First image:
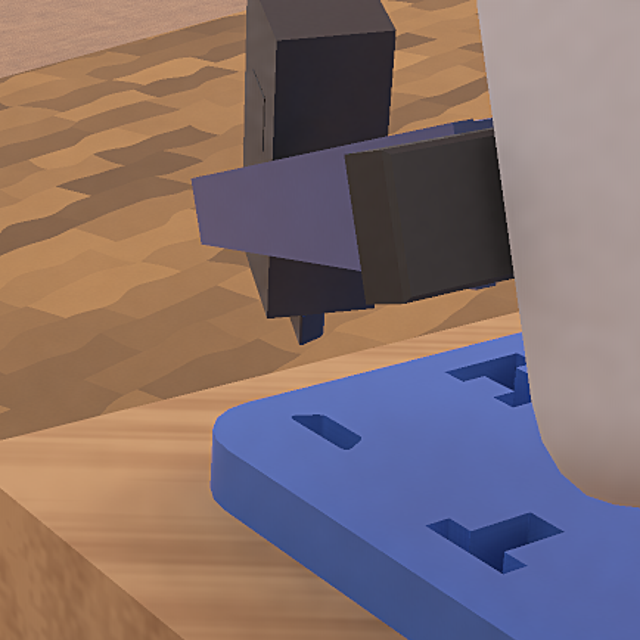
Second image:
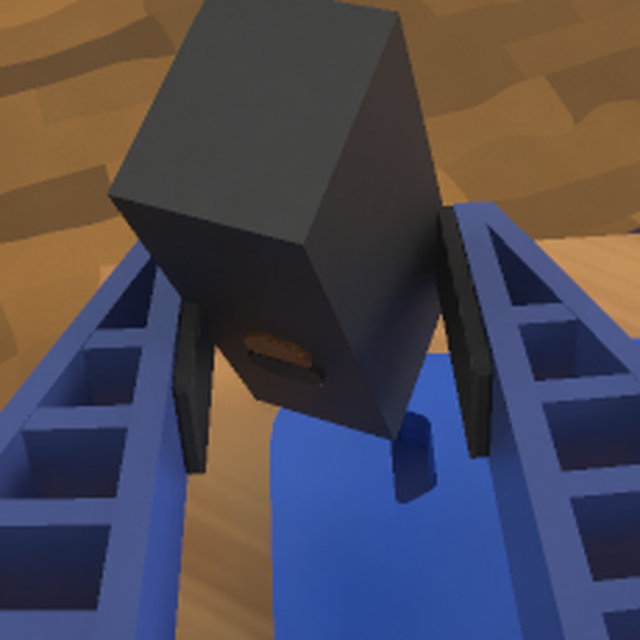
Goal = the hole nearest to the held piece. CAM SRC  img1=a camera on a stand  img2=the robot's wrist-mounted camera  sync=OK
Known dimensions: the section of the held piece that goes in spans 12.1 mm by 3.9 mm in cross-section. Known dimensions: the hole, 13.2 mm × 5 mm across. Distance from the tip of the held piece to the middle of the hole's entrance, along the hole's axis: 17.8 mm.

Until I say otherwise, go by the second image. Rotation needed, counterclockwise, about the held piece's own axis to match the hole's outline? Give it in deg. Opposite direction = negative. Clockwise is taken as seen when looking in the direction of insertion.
24.8
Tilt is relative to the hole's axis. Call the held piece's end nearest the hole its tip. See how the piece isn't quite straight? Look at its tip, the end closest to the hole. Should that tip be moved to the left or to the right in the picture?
Left
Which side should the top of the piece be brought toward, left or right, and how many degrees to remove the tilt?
Right, 8.5°
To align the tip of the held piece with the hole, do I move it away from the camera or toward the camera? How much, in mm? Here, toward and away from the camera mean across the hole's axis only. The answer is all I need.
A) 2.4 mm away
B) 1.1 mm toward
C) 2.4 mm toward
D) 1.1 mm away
B
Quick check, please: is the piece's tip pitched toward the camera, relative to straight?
No
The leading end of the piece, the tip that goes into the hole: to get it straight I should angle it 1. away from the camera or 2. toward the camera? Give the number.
2
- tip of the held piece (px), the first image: [303, 319]
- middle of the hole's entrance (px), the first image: [329, 429]
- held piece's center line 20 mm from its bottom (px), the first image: [309, 201]
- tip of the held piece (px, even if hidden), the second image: [370, 362]
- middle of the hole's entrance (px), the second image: [412, 453]
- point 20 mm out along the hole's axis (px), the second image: [417, 361]
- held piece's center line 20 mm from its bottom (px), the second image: [335, 283]
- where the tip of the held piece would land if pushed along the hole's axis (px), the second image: [370, 444]
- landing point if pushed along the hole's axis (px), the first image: [296, 432]
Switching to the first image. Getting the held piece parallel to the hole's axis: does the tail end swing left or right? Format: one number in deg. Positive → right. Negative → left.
0.5
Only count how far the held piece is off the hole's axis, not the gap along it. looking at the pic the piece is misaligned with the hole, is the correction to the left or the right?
to the right
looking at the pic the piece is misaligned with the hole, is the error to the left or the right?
to the left
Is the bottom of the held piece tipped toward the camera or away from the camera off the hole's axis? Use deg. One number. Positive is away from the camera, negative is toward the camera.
14.6
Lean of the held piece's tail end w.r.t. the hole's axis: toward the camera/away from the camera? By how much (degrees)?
14.6° toward
